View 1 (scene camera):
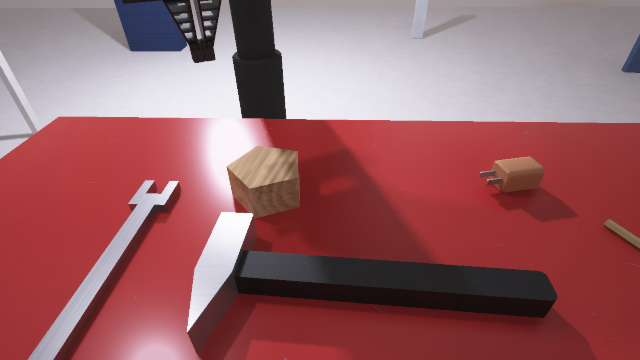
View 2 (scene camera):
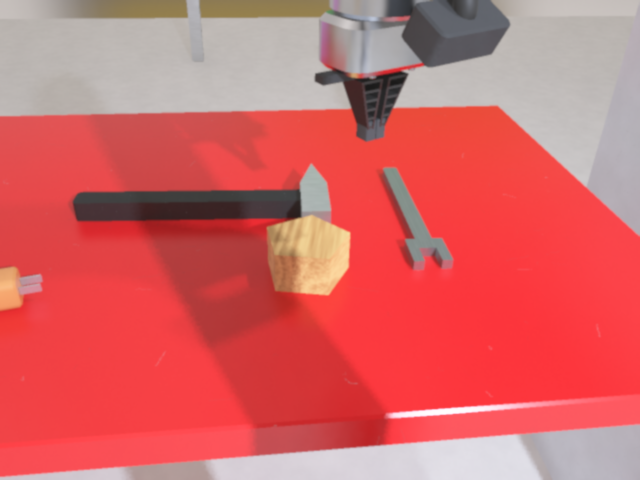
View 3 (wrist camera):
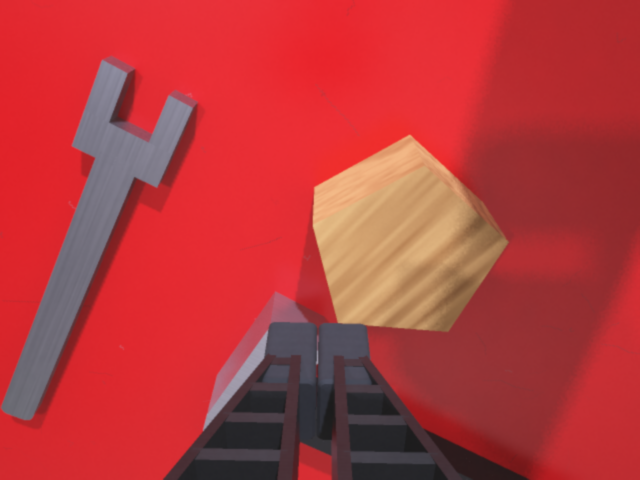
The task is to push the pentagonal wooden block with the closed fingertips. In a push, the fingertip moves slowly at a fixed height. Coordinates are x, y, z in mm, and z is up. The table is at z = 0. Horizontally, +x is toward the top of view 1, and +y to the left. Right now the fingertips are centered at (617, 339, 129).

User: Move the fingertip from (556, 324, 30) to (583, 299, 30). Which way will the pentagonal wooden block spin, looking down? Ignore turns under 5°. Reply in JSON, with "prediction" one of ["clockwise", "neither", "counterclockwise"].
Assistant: {"prediction": "counterclockwise"}
